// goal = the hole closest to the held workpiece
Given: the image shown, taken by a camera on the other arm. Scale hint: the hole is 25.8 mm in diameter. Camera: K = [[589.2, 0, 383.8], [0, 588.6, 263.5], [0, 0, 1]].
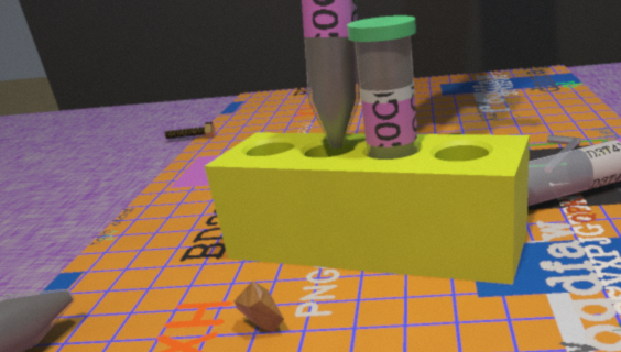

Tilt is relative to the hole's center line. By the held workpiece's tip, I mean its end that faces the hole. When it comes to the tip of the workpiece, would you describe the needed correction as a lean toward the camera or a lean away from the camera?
Away

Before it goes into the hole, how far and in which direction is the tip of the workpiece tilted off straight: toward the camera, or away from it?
6° toward the camera

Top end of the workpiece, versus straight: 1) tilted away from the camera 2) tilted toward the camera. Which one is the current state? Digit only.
1

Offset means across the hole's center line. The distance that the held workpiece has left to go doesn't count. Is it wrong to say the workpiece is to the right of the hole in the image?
No

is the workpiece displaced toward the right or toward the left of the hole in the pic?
toward the right

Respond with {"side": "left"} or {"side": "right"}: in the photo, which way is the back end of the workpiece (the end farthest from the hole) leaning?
{"side": "right"}

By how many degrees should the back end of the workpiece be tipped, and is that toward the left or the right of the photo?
5°, toward the left.
